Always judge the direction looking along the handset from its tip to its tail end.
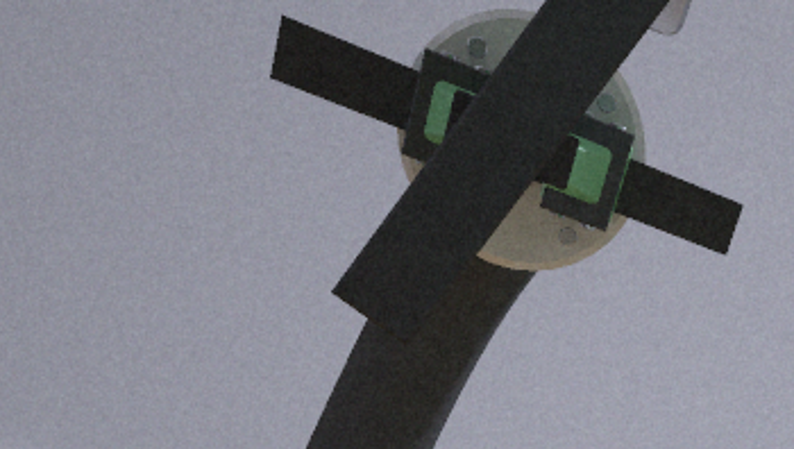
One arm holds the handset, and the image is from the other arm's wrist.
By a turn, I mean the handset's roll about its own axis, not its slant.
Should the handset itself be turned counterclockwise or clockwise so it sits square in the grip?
counterclockwise
